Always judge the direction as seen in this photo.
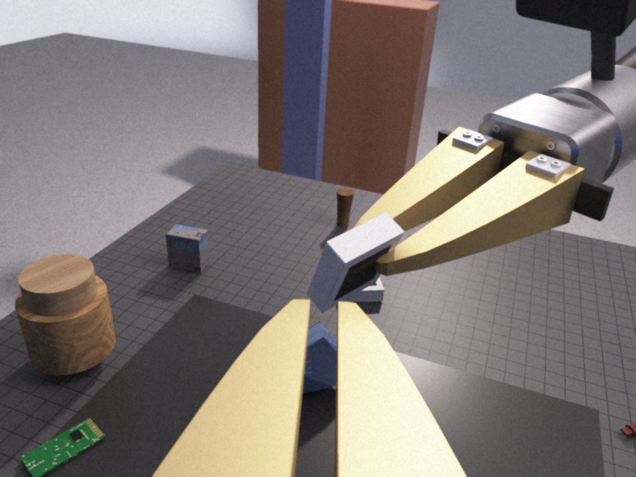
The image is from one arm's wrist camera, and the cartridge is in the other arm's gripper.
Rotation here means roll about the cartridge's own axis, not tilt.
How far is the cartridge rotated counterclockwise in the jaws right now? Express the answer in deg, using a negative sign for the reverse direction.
-22
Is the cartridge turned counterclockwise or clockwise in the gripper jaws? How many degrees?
22° clockwise
